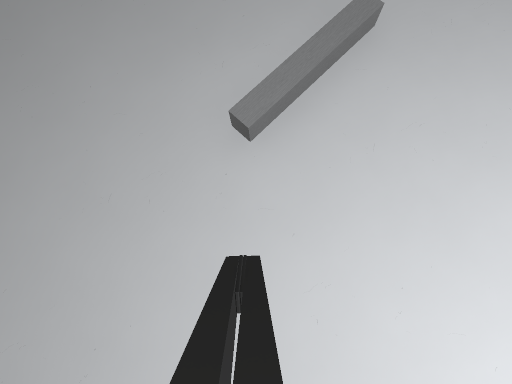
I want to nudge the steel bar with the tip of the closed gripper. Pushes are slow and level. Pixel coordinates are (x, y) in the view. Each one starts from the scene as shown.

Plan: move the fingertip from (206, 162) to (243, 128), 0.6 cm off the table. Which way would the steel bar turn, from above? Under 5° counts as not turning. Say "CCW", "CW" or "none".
none

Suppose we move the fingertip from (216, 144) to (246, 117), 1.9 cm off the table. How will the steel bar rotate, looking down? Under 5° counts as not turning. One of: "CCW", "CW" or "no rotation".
no rotation

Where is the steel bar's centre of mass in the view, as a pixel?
(308, 64)
